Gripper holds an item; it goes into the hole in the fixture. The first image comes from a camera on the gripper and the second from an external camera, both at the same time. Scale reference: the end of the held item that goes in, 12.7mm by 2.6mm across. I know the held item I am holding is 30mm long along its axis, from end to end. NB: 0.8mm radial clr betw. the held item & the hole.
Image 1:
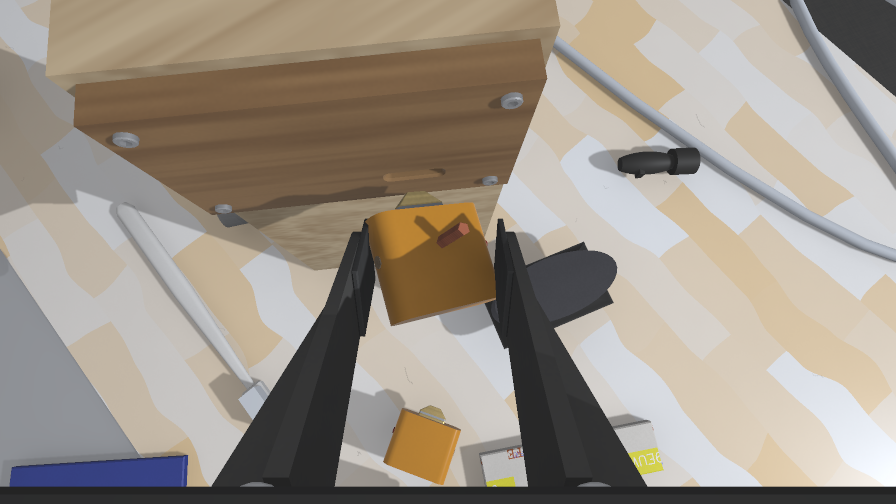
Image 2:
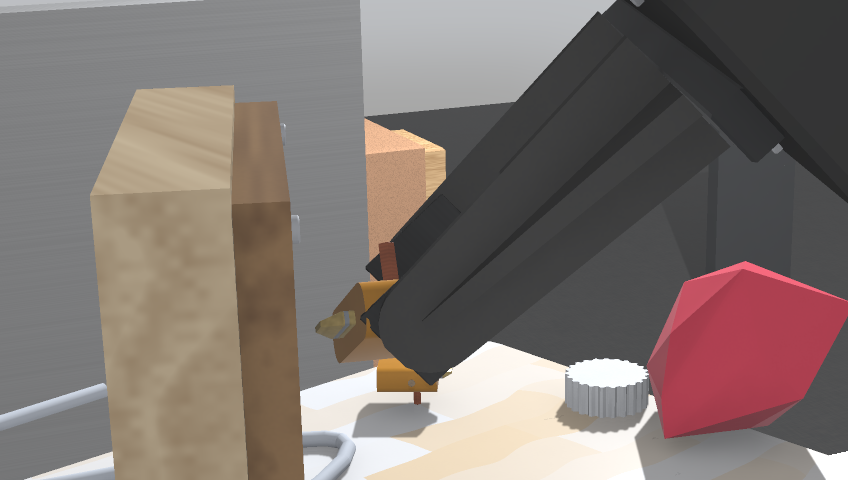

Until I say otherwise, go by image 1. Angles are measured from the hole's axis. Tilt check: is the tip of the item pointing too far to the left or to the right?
left

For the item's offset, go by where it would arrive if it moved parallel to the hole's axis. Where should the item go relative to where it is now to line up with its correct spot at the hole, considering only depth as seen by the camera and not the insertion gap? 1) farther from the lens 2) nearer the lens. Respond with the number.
1

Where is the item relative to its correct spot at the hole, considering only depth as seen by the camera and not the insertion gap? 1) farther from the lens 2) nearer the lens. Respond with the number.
2

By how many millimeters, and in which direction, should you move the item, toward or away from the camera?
1 mm away from the camera

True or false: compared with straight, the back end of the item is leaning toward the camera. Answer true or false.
false
